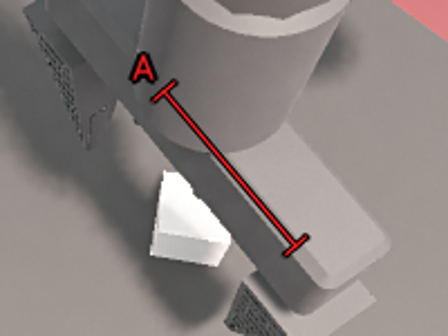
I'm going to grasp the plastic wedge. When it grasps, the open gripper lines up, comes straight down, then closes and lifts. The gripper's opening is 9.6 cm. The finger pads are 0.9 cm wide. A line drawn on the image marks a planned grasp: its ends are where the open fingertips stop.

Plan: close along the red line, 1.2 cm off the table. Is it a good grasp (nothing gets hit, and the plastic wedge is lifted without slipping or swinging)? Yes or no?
No
